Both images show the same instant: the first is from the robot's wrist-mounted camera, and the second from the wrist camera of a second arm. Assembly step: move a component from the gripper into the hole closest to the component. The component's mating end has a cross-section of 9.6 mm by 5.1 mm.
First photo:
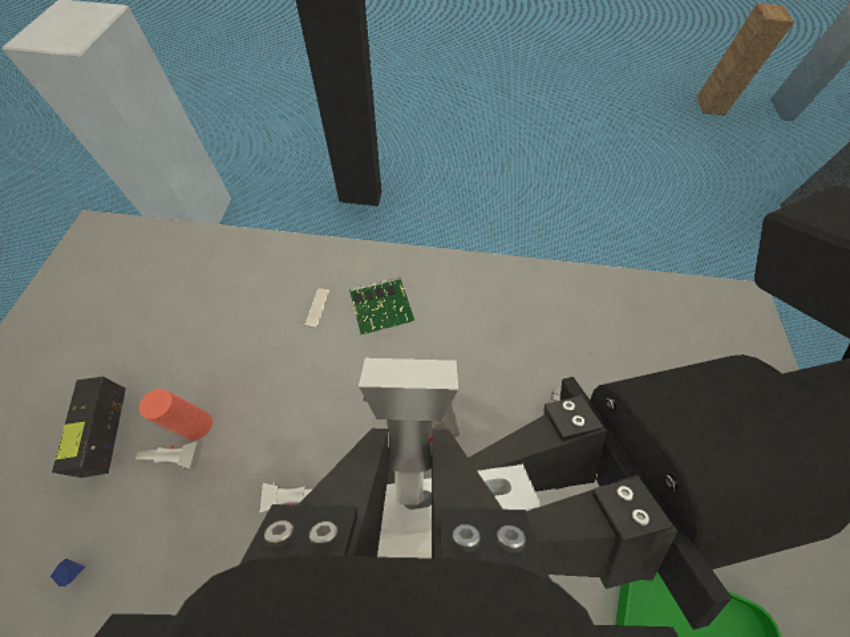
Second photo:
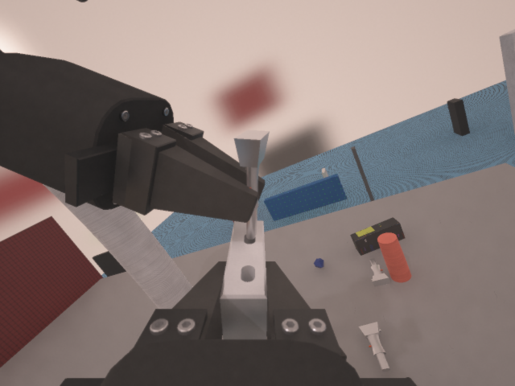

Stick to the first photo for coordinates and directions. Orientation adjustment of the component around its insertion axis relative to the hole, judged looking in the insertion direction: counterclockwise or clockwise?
counterclockwise
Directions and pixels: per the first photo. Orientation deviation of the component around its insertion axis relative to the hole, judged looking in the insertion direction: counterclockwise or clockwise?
clockwise
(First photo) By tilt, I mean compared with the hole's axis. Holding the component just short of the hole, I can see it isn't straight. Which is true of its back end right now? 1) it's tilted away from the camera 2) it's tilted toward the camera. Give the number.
1
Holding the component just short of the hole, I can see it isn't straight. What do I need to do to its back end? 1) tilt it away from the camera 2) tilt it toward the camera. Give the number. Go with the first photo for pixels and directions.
2
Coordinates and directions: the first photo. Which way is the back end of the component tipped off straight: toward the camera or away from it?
The back end is tipped away from the camera.
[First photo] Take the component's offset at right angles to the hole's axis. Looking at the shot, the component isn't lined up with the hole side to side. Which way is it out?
Left
